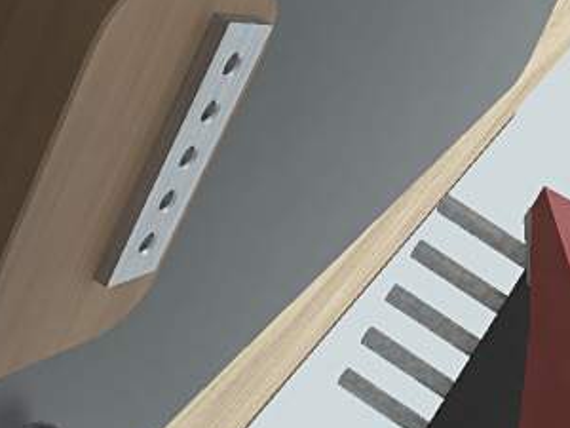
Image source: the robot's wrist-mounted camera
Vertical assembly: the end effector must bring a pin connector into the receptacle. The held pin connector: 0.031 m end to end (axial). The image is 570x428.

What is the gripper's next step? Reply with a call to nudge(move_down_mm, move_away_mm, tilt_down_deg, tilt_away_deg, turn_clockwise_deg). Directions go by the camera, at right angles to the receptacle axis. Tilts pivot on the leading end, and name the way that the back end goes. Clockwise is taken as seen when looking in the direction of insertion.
nudge(-0.1, 0.2, 0, 1, 0)
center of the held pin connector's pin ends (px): (390, 292)
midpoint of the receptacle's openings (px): (189, 157)
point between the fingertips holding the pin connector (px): (504, 359)
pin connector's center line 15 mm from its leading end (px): (473, 347)
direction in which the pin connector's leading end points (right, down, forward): [-0.83, -0.55, 0.08]
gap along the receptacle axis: 0.037 m
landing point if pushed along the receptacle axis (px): (188, 157)
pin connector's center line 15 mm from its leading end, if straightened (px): (473, 347)
